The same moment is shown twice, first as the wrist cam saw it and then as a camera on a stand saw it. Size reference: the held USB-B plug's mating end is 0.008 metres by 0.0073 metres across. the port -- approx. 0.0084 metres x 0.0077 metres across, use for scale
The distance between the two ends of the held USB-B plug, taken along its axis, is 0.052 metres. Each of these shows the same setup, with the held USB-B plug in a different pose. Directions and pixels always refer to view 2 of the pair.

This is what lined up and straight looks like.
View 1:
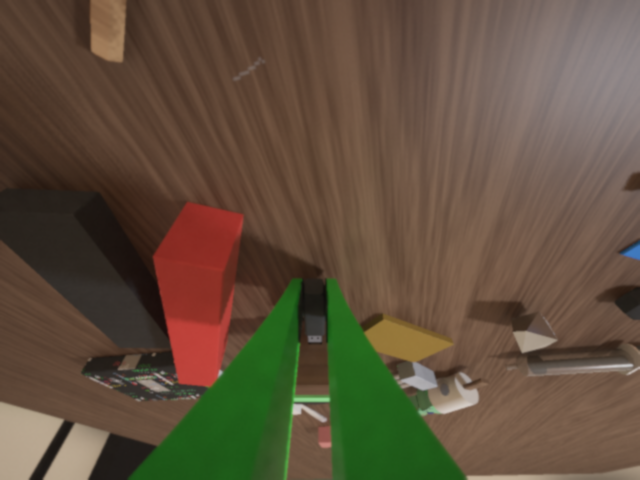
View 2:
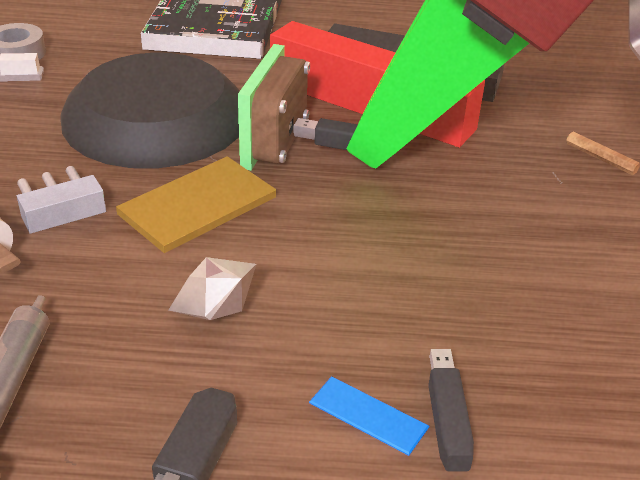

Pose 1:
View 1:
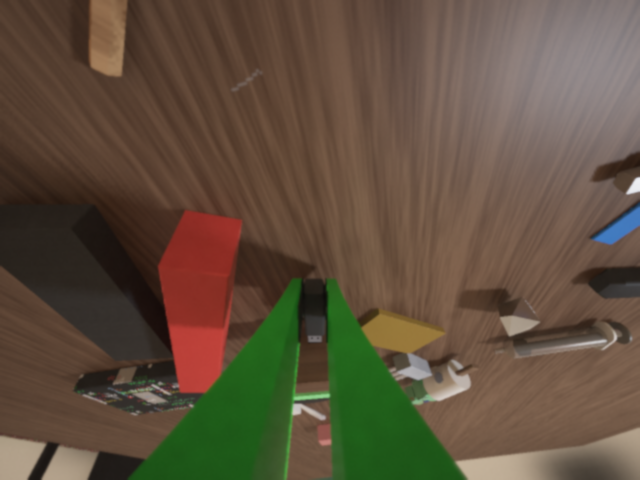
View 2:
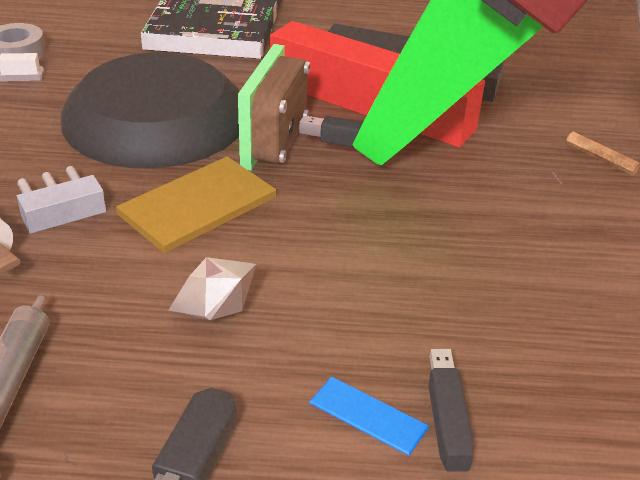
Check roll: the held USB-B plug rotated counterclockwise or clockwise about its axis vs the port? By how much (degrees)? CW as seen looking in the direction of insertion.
Clockwise, 4.4°
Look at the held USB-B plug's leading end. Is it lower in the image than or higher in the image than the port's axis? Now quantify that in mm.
Higher, 2.0 mm
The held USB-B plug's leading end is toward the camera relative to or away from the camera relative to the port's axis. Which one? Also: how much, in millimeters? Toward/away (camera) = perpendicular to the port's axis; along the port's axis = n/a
Toward, 1.5 mm
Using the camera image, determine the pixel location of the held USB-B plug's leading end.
(301, 124)
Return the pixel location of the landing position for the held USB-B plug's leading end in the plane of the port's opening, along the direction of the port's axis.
(291, 123)

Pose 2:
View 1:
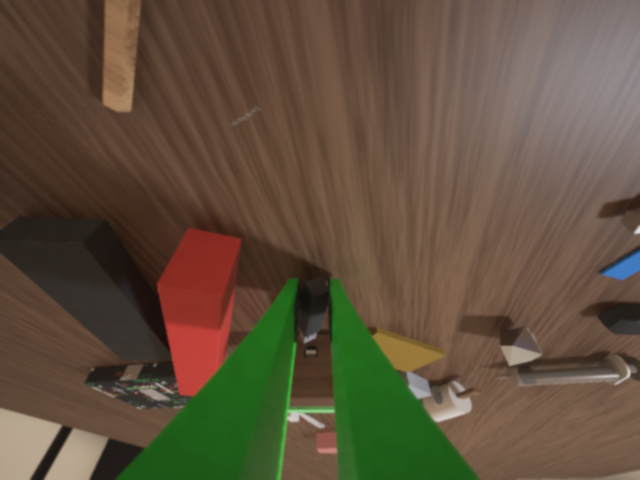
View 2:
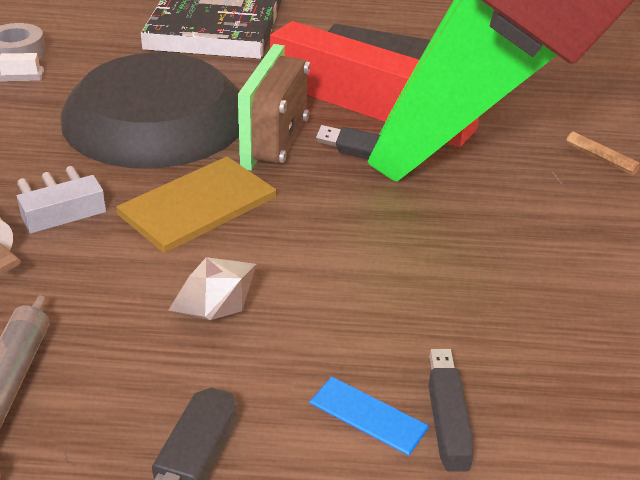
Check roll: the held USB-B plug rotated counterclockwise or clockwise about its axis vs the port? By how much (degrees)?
Counterclockwise, 30.2°
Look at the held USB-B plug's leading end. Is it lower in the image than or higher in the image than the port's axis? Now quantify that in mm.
Lower, 1.6 mm
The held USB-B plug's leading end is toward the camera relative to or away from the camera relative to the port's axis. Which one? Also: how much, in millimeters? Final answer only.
Away, 3.7 mm
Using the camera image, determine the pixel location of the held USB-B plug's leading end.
(319, 134)
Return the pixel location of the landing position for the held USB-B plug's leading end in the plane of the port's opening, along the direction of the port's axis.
(292, 130)

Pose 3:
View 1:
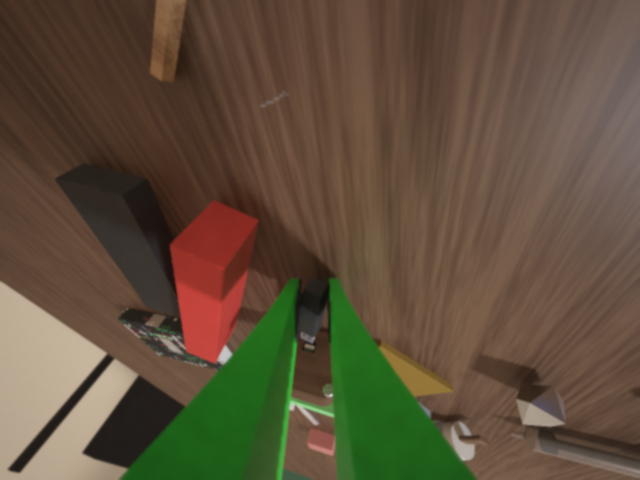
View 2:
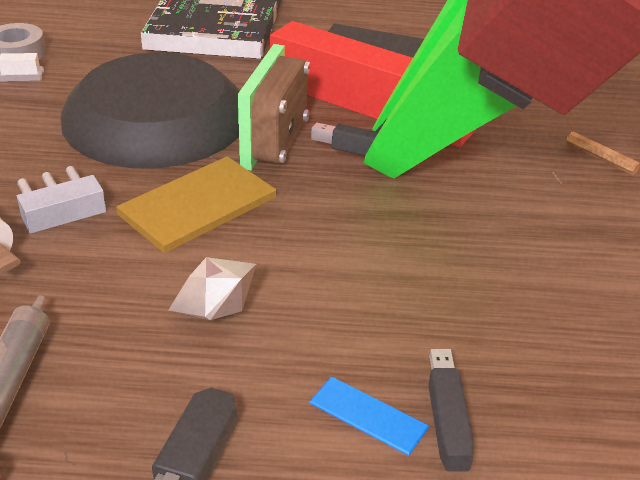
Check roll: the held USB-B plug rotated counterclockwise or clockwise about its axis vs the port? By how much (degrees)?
Clockwise, 10.4°
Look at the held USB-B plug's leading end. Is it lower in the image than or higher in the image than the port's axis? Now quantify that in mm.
Lower, 0.4 mm
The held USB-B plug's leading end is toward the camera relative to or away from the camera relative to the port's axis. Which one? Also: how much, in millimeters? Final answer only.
Away, 1.5 mm
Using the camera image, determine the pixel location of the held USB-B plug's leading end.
(313, 131)
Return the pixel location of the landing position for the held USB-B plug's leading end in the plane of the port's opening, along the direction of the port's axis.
(291, 127)

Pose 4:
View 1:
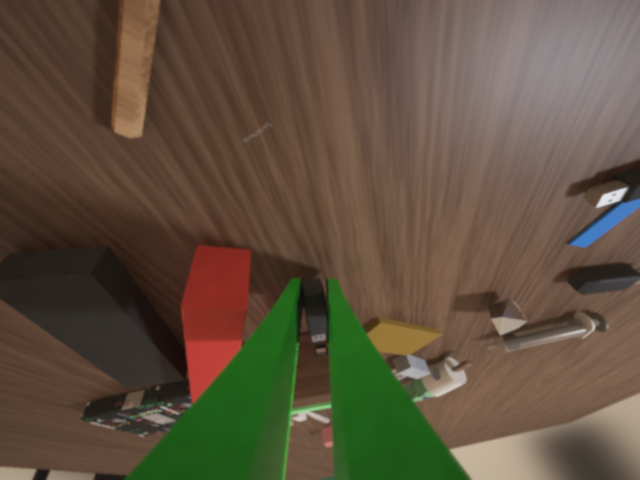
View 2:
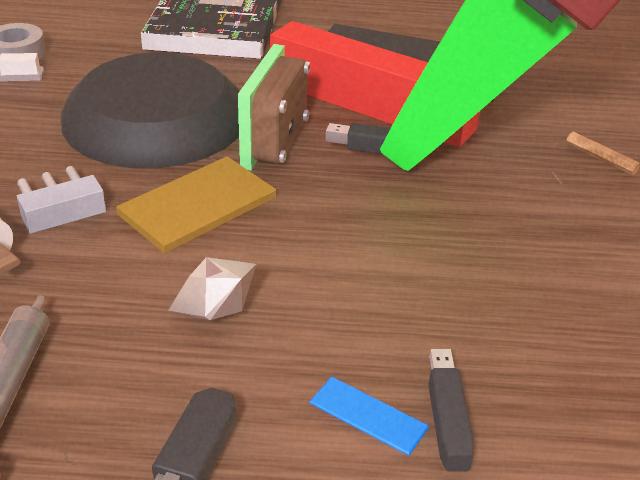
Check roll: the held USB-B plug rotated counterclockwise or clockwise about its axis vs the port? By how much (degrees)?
Clockwise, 0.1°
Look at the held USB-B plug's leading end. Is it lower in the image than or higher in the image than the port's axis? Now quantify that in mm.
Higher, 0.1 mm
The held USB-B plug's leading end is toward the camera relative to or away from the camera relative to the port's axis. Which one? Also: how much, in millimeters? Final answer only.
Away, 1.6 mm
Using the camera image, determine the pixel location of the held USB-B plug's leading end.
(327, 132)
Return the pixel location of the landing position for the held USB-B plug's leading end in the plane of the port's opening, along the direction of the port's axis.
(292, 126)
